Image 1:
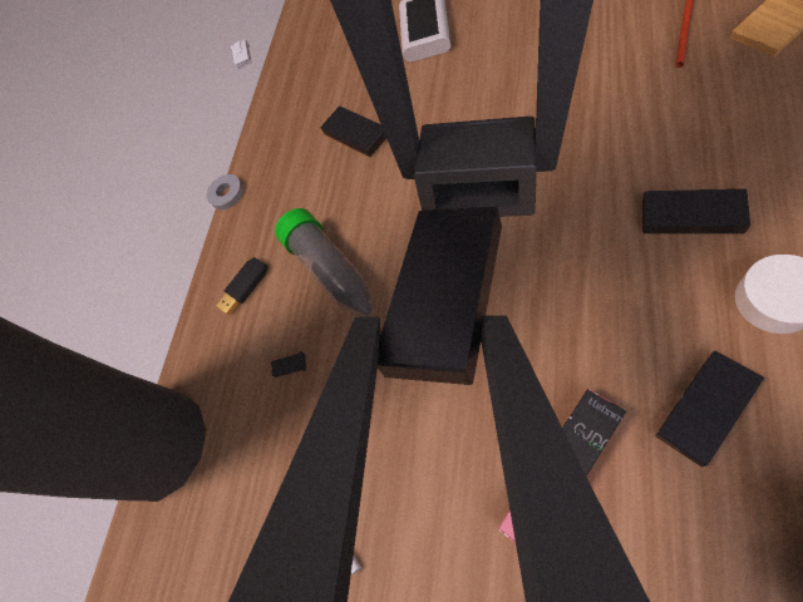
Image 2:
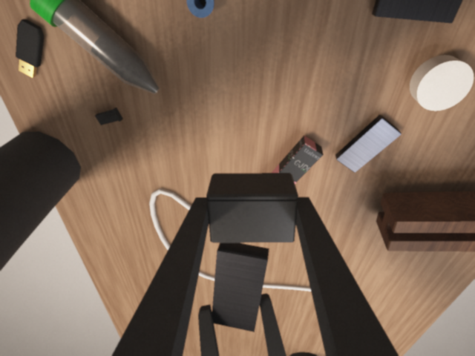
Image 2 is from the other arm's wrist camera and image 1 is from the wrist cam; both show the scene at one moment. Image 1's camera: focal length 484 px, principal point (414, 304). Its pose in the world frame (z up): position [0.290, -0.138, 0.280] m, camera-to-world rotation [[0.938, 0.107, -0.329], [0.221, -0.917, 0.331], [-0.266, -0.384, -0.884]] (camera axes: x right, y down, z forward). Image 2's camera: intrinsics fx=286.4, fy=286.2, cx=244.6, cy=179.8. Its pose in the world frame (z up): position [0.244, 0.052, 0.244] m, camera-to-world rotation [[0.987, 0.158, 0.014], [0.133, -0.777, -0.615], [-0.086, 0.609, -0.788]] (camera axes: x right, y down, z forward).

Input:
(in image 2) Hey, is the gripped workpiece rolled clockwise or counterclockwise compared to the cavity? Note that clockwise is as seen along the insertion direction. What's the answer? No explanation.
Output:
counterclockwise
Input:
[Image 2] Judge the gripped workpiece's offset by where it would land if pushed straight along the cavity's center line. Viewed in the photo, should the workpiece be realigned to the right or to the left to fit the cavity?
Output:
Right
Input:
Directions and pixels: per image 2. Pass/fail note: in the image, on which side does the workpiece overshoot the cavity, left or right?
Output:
Left
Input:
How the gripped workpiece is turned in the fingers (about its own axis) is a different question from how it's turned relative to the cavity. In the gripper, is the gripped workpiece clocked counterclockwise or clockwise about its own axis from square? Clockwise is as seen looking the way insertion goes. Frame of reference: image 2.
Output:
counterclockwise
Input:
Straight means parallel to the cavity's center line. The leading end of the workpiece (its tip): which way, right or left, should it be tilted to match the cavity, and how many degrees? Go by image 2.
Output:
Left, 7°
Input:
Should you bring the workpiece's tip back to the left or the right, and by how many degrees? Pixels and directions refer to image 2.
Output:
The left, 7°
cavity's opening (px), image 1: (475, 195)
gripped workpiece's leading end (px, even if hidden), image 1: (460, 216)
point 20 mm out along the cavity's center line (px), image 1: (472, 243)
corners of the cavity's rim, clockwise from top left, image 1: (431, 184), (518, 180), (518, 205), (436, 209)
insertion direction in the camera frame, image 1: [0.11, -0.84, 0.54]
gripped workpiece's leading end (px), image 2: (243, 248)
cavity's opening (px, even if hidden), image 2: (252, 228)
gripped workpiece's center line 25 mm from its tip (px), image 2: (238, 285)
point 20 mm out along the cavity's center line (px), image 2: (252, 260)
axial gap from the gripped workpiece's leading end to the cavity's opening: 10.7 mm
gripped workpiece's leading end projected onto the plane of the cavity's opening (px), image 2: (243, 230)
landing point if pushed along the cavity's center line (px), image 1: (462, 192)
